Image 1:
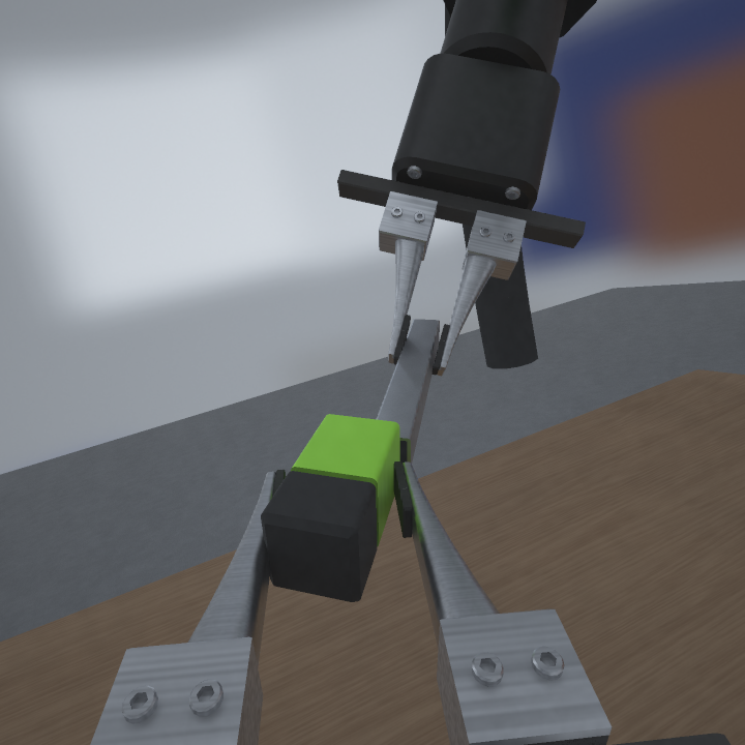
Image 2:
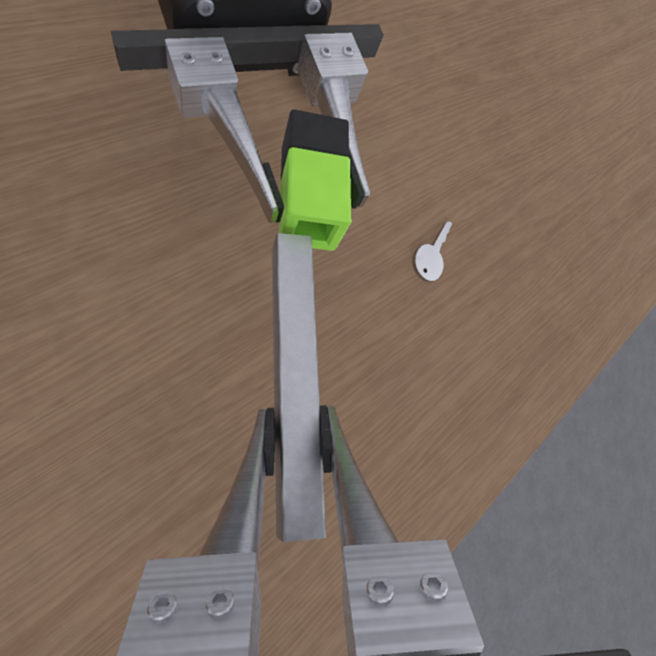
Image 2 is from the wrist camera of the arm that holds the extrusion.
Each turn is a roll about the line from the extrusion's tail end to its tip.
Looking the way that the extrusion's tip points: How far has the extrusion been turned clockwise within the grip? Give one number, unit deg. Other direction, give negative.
12

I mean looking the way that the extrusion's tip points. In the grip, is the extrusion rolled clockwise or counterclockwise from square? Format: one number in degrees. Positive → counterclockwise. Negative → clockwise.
-12

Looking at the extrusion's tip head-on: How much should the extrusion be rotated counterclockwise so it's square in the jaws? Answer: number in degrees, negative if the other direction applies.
-12

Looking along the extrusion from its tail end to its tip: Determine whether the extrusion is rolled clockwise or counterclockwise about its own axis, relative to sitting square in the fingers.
clockwise
